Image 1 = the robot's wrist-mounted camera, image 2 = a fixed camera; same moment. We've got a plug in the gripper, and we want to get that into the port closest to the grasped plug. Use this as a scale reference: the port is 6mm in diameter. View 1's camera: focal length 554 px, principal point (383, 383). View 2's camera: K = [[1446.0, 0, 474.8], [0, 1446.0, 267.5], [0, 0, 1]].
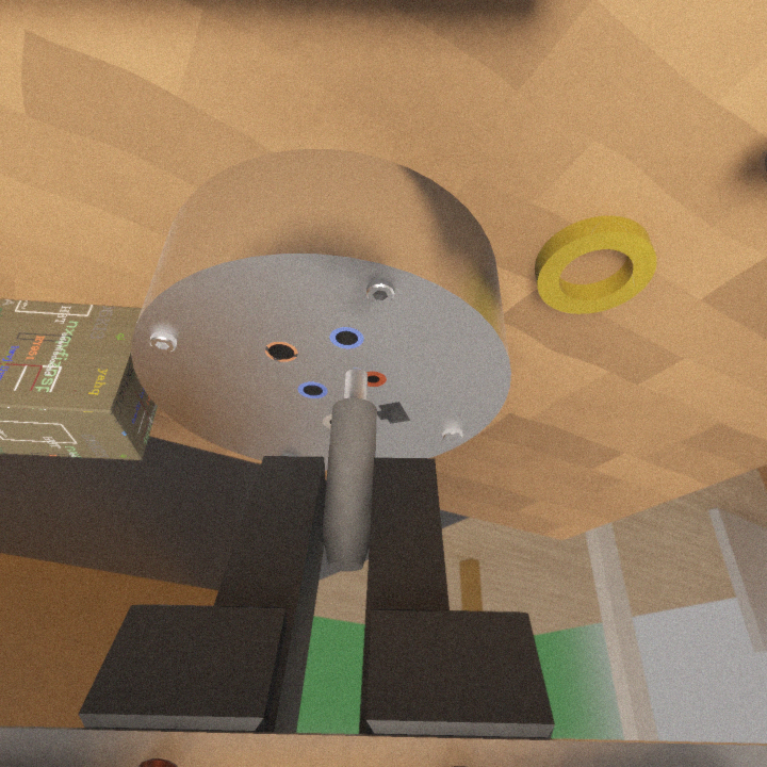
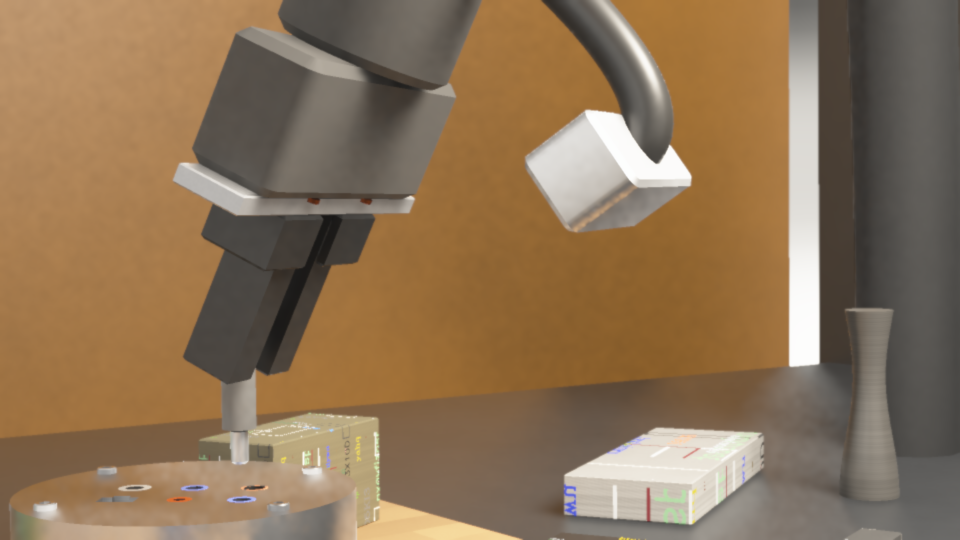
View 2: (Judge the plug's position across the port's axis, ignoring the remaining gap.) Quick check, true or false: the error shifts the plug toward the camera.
True
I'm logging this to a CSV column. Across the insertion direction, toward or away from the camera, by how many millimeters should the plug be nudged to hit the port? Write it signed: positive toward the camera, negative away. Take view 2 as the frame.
-3.7
